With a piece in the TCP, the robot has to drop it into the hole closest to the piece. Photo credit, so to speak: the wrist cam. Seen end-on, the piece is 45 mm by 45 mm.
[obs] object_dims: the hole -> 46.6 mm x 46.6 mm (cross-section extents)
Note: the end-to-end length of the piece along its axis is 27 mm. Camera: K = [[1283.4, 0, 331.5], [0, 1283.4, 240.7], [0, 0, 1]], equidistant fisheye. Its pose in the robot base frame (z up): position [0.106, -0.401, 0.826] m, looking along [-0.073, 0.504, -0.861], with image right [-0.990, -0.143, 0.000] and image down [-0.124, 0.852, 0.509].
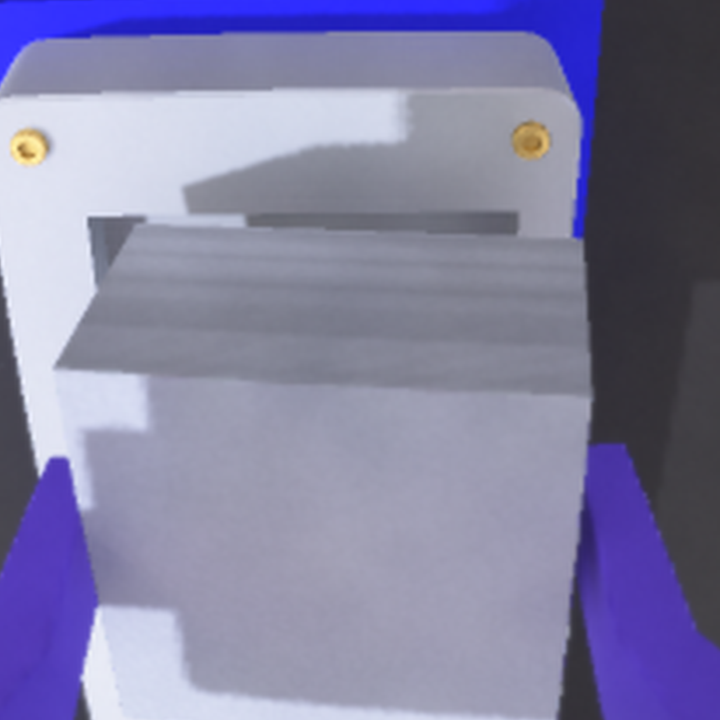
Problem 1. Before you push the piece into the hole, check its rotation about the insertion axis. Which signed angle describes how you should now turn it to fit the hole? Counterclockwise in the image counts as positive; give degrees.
-2°

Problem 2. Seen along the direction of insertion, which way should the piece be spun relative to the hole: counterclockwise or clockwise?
It should be spun clockwise.

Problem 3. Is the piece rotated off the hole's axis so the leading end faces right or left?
Right

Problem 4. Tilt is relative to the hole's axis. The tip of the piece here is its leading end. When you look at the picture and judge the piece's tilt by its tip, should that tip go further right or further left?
The tip should go further left.

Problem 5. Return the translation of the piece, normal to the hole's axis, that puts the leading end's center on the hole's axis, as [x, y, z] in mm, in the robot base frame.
[5.3, 5.0, 0.0]

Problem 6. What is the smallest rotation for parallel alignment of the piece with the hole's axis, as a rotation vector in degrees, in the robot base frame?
[-1, -8, 0]

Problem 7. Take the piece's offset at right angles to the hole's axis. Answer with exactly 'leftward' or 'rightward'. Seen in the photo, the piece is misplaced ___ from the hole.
rightward

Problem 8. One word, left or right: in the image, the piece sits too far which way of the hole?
right

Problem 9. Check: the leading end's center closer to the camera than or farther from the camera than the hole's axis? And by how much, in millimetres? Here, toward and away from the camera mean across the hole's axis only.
Closer, 4.2 mm

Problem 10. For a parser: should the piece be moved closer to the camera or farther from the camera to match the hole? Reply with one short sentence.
It should be moved farther from the camera.

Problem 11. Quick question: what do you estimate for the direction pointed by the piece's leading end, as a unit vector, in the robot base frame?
[-0.14, 0.01, -0.99]
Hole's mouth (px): (307, 388)
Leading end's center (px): (360, 414)
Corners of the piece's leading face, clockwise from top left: (136, 222), (582, 238), (555, 576), (180, 552)
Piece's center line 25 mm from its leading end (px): (327, 571)
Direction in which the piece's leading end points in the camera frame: [0.14, -0.47, 0.87]
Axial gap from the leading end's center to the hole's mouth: 10.2 mm
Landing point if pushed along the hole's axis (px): (358, 358)
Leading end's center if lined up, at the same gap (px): (305, 444)
